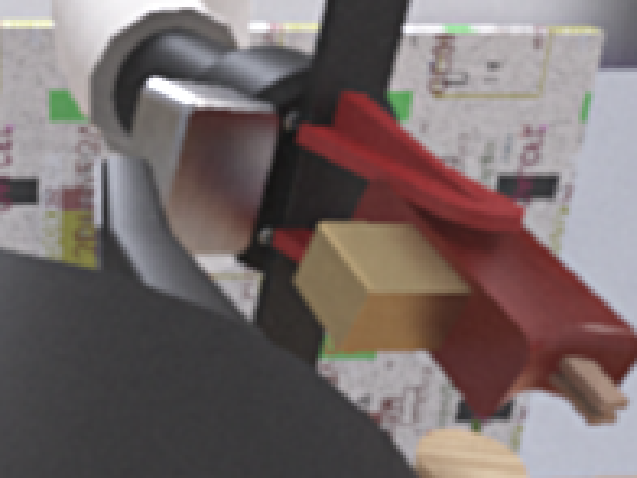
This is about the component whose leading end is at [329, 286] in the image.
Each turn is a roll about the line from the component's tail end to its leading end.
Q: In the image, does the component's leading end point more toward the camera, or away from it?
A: toward
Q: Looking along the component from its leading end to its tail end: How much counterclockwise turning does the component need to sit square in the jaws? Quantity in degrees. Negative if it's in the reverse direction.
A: 15
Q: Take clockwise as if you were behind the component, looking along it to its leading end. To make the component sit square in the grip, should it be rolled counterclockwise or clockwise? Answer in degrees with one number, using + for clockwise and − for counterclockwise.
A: 15
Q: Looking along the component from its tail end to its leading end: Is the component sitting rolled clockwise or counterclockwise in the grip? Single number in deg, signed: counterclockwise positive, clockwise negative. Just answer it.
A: 15
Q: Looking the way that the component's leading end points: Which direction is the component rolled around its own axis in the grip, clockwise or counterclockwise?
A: counterclockwise
